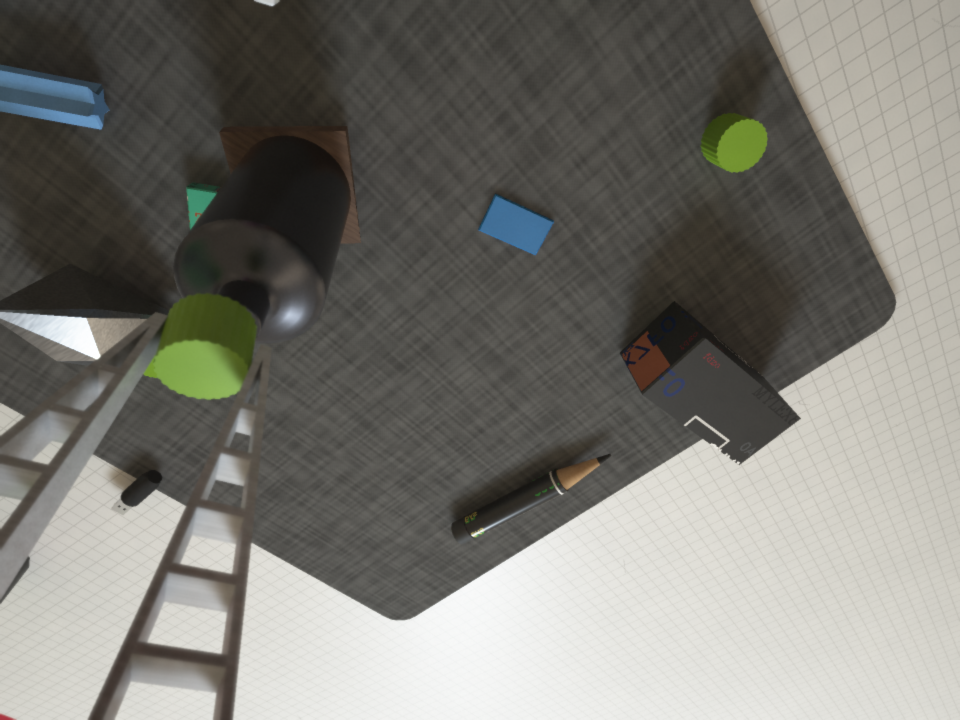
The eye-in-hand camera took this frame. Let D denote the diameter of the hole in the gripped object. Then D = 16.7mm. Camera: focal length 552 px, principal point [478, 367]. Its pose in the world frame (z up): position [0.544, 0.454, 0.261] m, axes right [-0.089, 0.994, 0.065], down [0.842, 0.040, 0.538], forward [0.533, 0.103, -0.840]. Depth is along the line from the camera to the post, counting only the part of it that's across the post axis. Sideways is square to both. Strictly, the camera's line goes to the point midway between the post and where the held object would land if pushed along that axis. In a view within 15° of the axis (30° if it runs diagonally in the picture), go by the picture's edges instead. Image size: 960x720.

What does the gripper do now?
Tilt the gripped object's back end 9 degrees left and 3 degrees toward the camera, pivoting on its leading end. Shift the gripped object 4.8 mm right and 12.6 mm away from the camera. Then guide it straight on.
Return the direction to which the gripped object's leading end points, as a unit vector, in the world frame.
[-0.25, -0.12, -0.96]
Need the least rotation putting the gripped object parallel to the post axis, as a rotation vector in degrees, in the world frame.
[6, -7, -1]
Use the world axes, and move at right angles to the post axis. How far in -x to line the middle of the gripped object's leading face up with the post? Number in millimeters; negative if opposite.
-13.3
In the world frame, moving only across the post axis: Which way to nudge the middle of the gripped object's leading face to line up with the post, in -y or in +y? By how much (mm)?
-y, 2.0 mm
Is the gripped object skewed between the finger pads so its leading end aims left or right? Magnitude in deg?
Left, 11 degrees
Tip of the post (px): [234, 323]
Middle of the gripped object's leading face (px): [213, 324]
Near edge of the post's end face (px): [243, 305]
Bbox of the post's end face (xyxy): [206, 302, 260, 343]
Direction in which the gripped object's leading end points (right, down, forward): [-0.16, -0.73, 0.66]
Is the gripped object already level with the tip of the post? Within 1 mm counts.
No
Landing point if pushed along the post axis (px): [232, 287]
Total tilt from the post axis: 9 degrees
